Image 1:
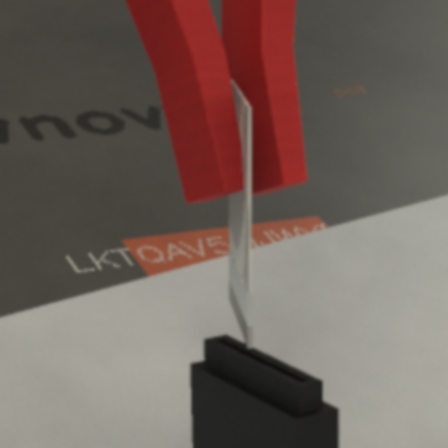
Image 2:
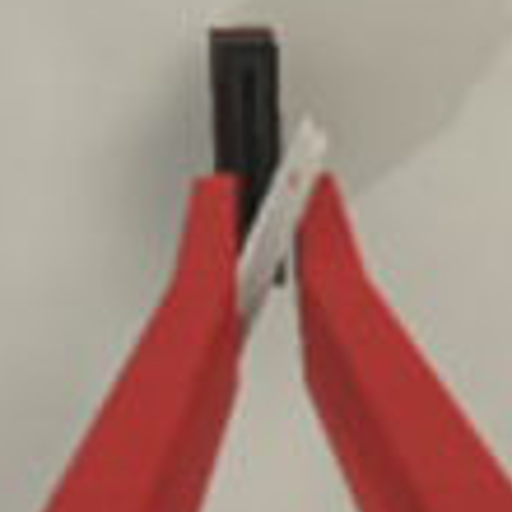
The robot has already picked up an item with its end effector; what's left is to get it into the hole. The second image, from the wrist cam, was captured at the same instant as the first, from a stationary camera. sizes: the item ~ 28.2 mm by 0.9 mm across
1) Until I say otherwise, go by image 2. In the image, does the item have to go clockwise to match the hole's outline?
No.
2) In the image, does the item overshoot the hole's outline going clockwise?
Yes.
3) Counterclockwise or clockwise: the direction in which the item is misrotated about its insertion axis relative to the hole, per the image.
clockwise
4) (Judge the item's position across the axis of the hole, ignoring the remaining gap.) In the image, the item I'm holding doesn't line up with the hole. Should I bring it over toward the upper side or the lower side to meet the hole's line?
upper
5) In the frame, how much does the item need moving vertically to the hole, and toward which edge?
4.9 mm, toward the top edge
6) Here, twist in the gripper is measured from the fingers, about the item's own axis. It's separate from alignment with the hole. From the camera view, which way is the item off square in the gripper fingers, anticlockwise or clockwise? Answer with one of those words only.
clockwise
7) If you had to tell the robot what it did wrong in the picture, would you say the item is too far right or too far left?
I'd say it's too far right.
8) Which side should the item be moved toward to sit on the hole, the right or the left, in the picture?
left
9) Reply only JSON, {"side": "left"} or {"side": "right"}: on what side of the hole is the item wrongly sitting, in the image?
{"side": "right"}
